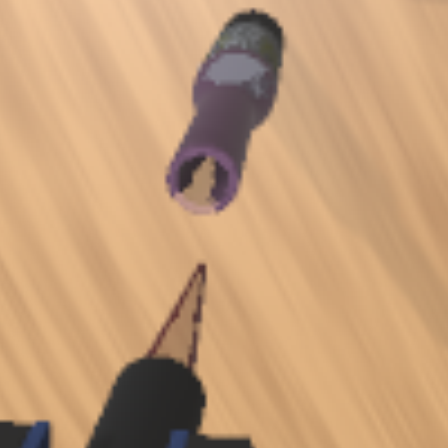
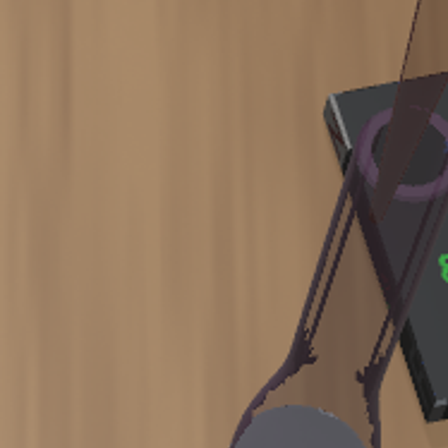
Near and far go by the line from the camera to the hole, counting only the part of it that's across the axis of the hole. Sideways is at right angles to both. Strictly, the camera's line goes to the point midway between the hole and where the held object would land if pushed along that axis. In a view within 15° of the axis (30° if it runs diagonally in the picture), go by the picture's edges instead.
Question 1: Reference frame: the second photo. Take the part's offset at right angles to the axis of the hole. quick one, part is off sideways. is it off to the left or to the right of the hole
to the left
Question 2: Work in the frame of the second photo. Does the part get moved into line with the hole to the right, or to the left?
right
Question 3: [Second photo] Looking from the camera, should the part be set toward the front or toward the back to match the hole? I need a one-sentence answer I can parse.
It should be set toward the back.
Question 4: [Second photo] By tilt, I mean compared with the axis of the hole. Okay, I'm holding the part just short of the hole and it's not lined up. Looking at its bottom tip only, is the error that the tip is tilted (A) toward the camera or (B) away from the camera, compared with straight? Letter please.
A
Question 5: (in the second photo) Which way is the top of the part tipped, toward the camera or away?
away
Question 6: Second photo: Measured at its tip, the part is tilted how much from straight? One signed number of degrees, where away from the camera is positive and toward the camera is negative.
-2°
